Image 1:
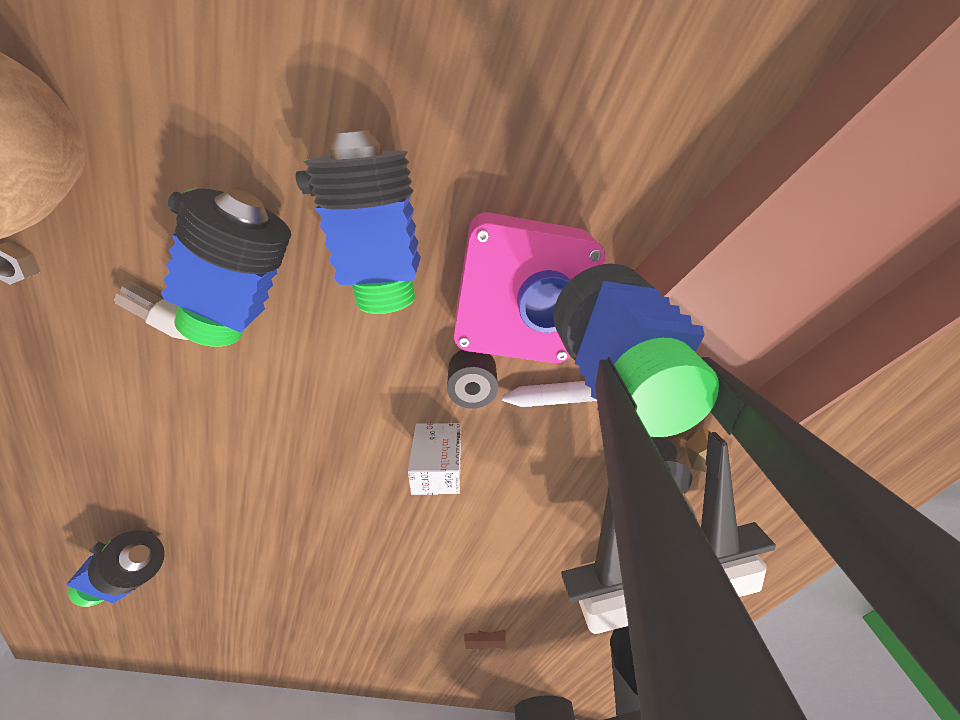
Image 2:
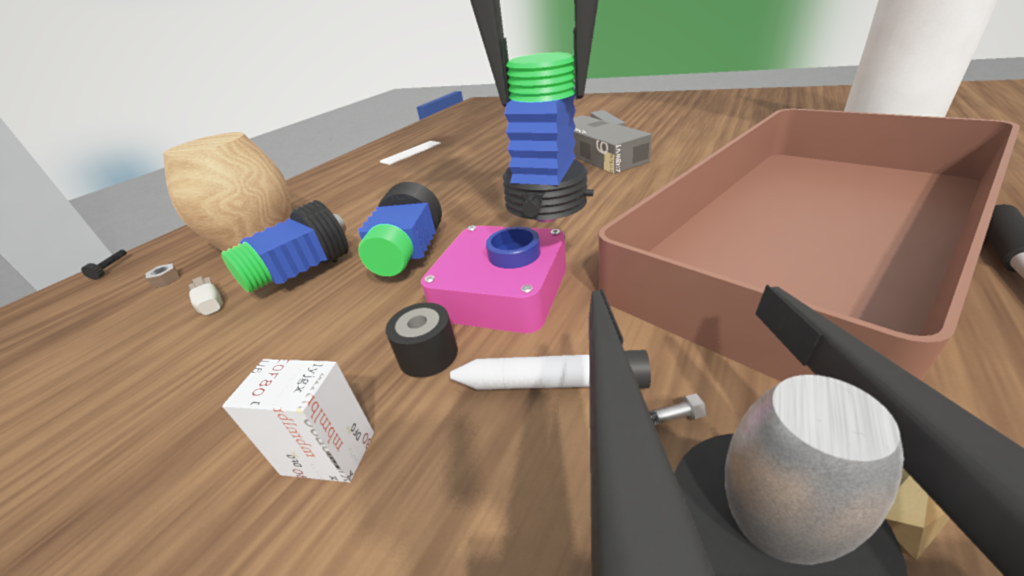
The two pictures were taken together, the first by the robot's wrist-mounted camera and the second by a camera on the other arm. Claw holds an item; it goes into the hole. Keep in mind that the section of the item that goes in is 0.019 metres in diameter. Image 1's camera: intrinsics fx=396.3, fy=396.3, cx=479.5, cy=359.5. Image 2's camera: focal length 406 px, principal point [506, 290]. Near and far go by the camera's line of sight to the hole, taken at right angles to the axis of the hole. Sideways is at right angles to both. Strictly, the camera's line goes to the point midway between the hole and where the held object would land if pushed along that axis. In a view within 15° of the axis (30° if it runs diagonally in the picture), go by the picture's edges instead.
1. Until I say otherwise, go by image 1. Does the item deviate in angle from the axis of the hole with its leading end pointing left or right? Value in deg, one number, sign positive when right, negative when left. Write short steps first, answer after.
Leading end at [594, 302]
50 mm back along its center line: [644, 367]
If it were straight, that would be at [637, 367]
The difference has a component of 6.4 px right
At about 3.38 px/mm, that's 6.4 / 3.38 = 1.9 mm
Its back end leans asin(1.9 / 50) = 2° that way, so its leading end points left
Answer: -2

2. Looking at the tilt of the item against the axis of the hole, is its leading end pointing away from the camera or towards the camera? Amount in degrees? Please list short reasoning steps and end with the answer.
If it were straight, the item would be seen about 29° from end-on
It's seen about 31° from end-on
Its back end leans 31 - 29 = 2° away from the camera, so its leading end points towards the camera
Answer: towards, 2°
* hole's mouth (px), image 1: [549, 306]
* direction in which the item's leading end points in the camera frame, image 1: [-0.07, -0.53, 0.84]
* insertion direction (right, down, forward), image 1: [-0.02, -0.53, 0.85]
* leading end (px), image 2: [546, 216]
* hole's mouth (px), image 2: [512, 239]
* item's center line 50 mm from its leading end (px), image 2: [542, 107]
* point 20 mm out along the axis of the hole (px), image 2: [506, 201]
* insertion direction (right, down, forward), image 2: [0.13, 0.80, 0.58]
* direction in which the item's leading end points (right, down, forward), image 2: [0.09, 0.80, 0.59]
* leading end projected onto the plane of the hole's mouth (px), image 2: [547, 232]
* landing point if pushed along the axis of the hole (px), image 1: [589, 294]

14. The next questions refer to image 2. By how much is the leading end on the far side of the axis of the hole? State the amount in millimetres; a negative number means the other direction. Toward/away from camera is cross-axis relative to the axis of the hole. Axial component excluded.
2.5

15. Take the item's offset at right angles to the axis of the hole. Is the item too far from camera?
Yes
